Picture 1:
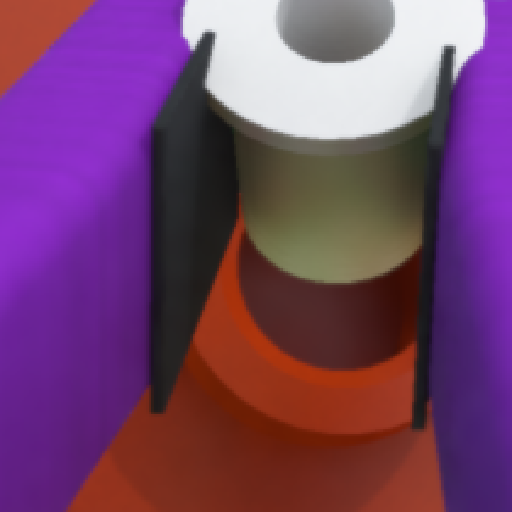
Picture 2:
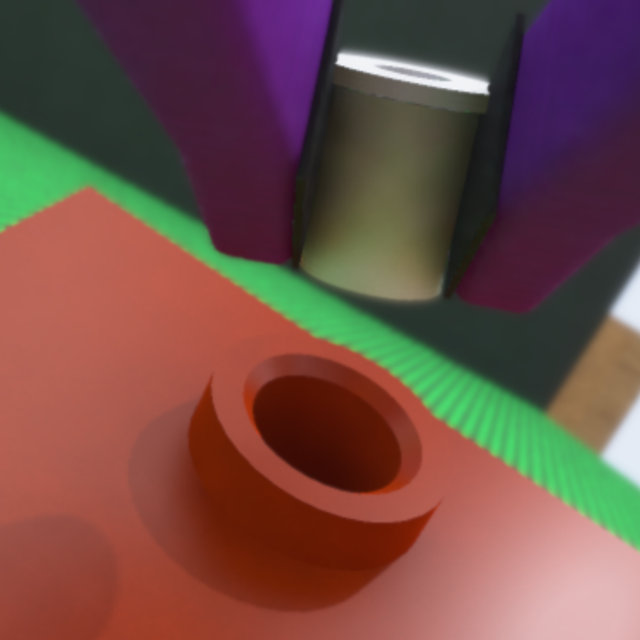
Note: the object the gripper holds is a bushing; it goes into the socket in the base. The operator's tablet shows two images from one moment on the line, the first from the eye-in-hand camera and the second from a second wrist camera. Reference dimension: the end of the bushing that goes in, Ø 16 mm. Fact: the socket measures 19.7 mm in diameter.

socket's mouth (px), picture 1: (346, 260)
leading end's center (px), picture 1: (339, 198)
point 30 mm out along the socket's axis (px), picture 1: (418, 167)
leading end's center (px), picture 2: (369, 276)
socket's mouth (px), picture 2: (333, 420)
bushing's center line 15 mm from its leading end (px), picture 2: (397, 146)
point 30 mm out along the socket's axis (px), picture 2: (441, 225)
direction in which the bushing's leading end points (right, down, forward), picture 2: [-0.18, 0.96, 0.21]
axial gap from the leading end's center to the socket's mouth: 20.8 mm
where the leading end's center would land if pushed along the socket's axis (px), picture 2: (299, 409)
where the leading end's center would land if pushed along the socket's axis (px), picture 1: (298, 260)
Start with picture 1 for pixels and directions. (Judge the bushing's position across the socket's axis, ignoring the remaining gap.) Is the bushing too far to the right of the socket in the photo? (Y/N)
N
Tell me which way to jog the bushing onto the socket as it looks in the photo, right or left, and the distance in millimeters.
Right, 4.5 millimeters
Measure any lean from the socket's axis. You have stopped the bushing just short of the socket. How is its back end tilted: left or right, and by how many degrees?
Left, 11.7°
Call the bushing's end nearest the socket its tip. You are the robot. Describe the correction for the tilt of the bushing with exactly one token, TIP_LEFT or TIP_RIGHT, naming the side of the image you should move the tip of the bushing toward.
TIP_LEFT
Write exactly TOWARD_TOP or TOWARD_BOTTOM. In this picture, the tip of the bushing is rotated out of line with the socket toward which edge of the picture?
TOWARD_BOTTOM
